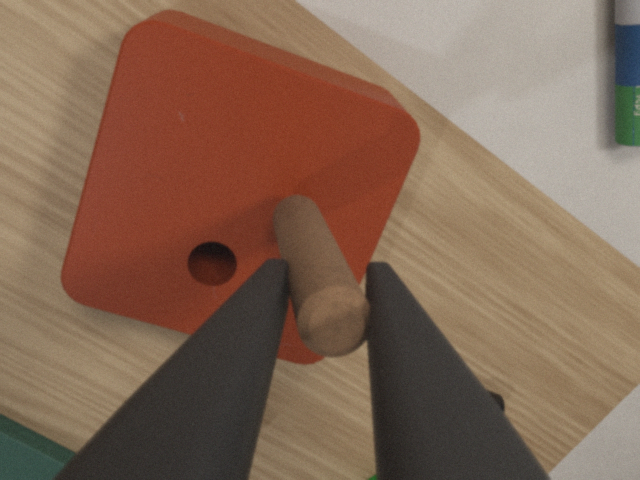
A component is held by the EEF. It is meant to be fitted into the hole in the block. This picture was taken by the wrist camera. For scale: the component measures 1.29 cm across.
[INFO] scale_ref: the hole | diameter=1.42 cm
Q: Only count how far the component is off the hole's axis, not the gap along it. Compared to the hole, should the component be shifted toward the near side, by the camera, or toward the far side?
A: Toward the far side, 18.8 mm.
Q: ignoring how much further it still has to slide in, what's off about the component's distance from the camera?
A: it's too close
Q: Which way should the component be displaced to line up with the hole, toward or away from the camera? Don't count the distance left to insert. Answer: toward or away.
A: away
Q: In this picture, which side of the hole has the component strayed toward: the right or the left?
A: It has strayed toward the right.
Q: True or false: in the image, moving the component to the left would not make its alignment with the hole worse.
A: True
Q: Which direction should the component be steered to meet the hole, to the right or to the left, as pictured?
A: It should be steered to the left.
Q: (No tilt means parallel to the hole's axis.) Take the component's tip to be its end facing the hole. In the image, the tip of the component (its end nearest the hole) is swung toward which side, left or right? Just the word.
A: left
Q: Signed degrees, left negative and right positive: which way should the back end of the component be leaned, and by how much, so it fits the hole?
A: -2°
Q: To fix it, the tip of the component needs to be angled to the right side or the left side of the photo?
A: It needs to be angled to the right side.
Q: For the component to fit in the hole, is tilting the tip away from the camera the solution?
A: No
